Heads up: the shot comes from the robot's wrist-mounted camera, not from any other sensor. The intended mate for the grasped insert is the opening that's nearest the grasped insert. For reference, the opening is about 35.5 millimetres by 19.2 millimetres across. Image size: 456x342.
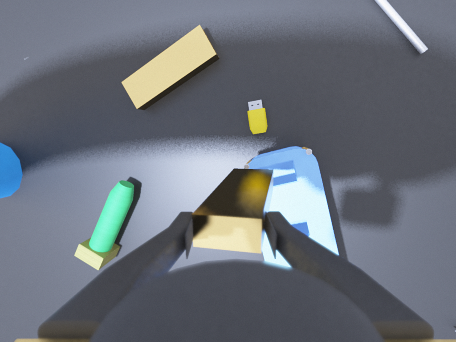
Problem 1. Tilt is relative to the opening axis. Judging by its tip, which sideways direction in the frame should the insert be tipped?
Left

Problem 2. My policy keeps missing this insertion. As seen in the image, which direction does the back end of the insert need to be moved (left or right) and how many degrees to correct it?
Right, 2 degrees

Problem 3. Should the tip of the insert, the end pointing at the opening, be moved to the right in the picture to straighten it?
No

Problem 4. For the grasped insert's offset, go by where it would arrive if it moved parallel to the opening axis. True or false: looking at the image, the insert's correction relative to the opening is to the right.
True

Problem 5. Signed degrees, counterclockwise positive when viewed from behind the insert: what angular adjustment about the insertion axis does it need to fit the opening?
+15

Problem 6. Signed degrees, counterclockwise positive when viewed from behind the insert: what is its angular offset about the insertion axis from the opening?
-15

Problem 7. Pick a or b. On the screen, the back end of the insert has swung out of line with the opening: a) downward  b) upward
a

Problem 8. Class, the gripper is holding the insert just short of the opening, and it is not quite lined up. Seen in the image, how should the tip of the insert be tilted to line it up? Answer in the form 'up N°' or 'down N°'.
down 5°
